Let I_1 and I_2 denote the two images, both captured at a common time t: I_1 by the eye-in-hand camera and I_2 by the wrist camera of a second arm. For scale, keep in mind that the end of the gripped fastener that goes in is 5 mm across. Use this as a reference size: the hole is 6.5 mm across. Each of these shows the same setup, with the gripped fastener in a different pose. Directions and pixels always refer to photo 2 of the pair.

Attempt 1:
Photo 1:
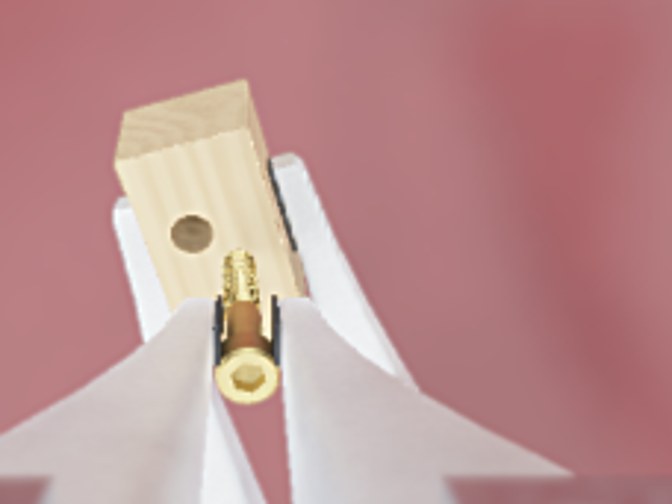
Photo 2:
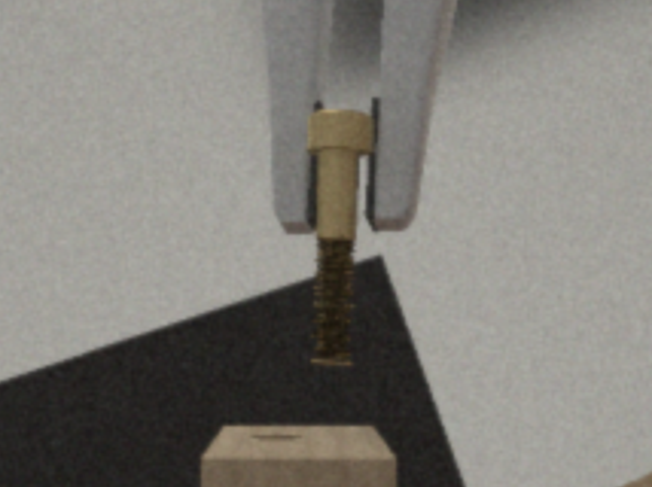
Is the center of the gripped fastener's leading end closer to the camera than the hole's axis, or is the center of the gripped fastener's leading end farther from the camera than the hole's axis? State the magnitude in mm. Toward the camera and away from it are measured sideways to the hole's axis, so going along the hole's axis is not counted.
2 mm closer
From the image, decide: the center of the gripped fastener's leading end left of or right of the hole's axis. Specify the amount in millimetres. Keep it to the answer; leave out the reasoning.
7 mm right
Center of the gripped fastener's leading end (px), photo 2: (331, 363)
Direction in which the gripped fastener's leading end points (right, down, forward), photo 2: [-0.04, 1.00, 0.05]

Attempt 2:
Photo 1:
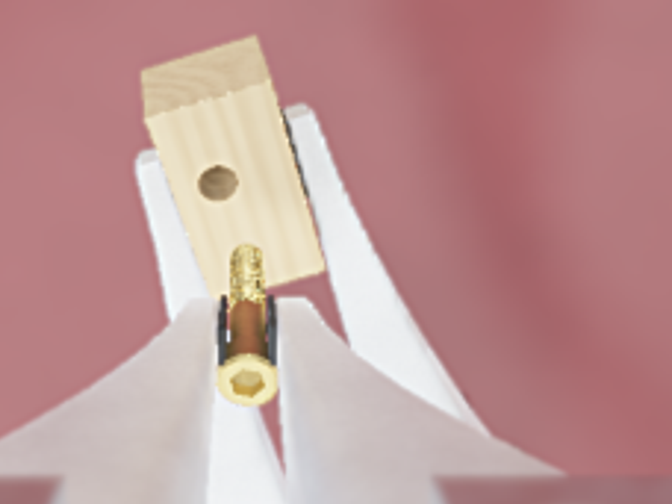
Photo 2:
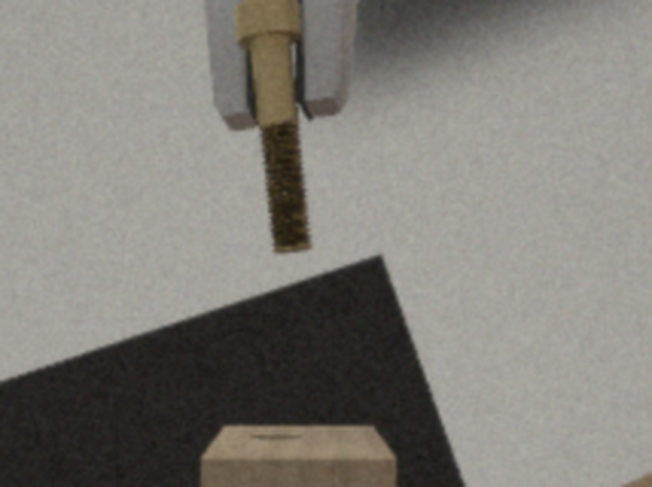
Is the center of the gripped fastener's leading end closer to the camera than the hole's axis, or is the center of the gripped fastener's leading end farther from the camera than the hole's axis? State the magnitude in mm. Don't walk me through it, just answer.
1 mm closer
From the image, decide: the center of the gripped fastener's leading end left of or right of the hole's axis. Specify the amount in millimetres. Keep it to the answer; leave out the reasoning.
2 mm right
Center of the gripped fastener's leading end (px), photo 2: (292, 250)
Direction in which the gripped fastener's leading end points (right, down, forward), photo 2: [0.11, 0.99, 0.04]
